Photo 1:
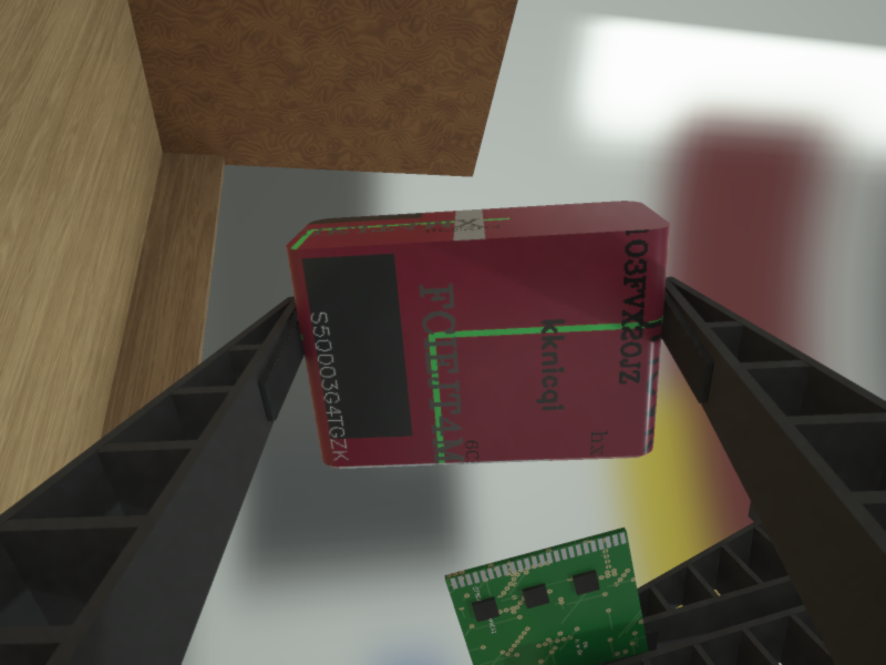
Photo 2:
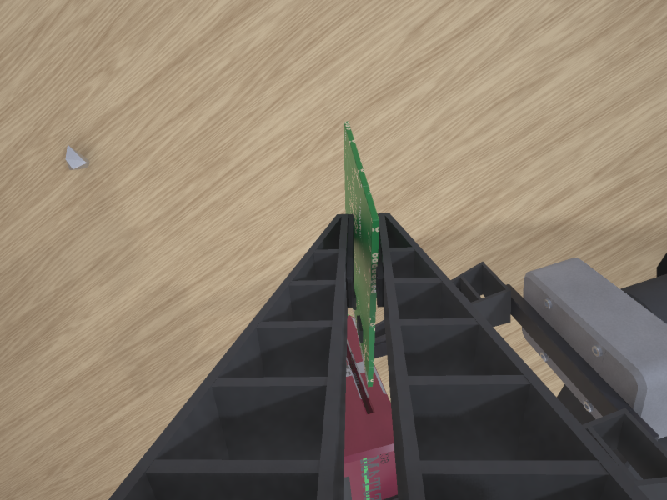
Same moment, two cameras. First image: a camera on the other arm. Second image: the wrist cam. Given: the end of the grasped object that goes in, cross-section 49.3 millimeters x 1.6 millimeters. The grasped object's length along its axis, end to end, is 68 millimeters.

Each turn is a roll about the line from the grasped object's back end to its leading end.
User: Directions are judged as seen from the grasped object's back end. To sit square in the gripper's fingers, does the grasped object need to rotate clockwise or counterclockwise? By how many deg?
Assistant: 8.4° clockwise

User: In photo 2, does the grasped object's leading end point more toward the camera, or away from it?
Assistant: Away

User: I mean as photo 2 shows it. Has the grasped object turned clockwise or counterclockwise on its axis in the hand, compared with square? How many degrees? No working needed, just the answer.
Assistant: 8.4° counterclockwise

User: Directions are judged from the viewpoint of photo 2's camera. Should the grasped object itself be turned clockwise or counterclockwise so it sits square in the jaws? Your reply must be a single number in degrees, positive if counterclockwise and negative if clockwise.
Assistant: -8.4
